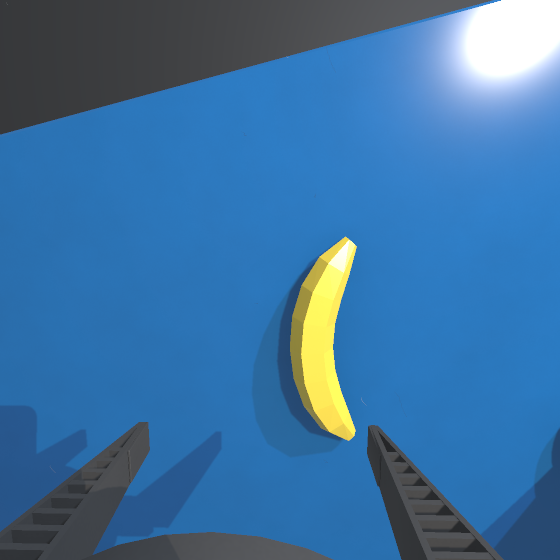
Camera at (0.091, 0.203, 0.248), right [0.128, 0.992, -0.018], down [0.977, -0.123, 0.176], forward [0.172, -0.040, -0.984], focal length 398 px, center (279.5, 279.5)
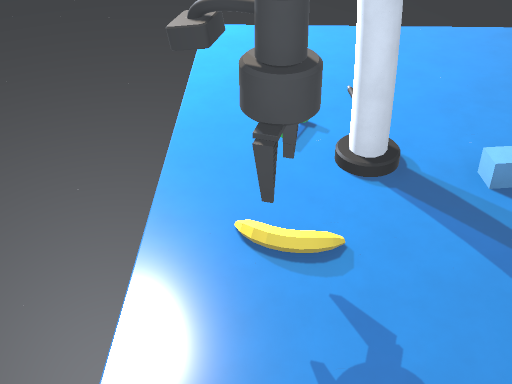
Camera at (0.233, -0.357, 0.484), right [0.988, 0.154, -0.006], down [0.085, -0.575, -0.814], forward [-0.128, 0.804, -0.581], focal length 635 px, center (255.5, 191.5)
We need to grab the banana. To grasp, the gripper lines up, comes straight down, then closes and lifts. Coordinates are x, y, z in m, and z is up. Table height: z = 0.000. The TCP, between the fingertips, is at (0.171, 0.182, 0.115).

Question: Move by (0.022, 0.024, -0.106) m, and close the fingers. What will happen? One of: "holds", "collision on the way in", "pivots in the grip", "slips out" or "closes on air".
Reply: holds

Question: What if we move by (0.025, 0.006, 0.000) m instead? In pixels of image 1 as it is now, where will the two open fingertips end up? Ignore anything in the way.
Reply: (178, 493) and (390, 497)

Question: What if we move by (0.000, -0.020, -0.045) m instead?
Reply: (141, 387) and (307, 390)
